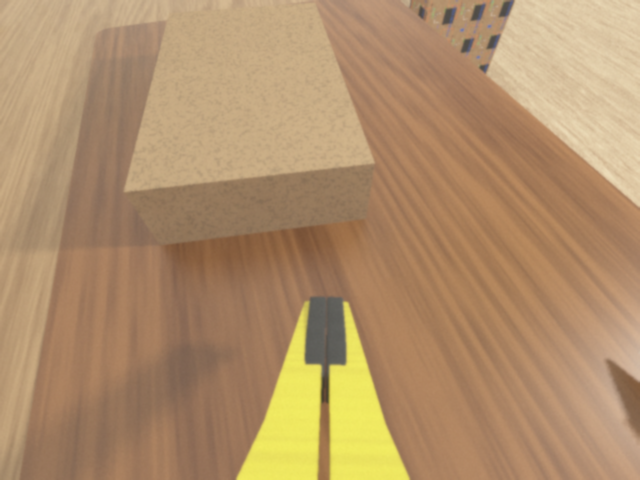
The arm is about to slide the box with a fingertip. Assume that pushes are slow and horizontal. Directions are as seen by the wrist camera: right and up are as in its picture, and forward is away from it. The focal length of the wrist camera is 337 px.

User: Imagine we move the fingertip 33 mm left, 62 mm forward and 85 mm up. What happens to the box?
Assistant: It slides along with almost no turn.

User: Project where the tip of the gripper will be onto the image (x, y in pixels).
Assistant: (263, 124)

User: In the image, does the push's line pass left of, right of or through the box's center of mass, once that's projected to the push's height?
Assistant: Through it

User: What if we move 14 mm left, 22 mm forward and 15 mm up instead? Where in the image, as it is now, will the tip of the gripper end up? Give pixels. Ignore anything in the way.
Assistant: (290, 259)

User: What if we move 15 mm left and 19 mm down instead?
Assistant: (284, 360)

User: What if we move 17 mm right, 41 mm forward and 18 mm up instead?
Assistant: (360, 251)

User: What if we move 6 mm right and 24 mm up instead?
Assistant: (344, 239)

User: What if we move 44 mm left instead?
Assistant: (201, 307)
